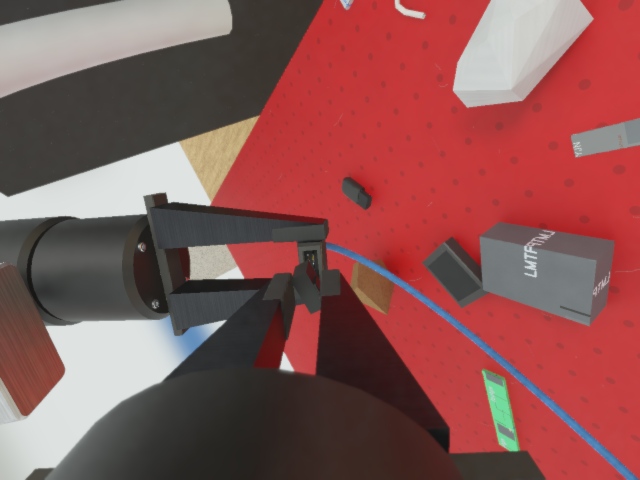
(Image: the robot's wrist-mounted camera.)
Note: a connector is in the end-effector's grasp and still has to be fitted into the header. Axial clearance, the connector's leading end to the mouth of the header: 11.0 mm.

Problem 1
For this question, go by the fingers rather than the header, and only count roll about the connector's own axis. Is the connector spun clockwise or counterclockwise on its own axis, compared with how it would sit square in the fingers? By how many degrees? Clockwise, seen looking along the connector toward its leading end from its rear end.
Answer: 23 degrees counterclockwise
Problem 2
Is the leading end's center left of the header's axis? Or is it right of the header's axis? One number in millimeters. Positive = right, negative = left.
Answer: 0.5
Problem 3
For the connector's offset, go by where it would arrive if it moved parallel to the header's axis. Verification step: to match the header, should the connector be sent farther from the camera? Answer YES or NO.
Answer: NO
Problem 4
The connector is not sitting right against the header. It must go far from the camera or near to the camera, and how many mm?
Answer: Near to the camera, by 2.0 mm.
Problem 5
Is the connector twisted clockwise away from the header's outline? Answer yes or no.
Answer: No
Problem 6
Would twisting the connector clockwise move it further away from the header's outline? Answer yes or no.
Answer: No
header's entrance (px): (311, 266)
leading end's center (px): (310, 277)
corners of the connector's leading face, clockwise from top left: (295, 266), (308, 259), (325, 289), (312, 295)
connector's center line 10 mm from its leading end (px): (309, 286)
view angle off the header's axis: 19 degrees
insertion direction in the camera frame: [0.04, -0.27, 0.96]
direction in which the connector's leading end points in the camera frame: [0.04, -0.30, 0.95]
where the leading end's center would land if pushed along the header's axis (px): (311, 270)
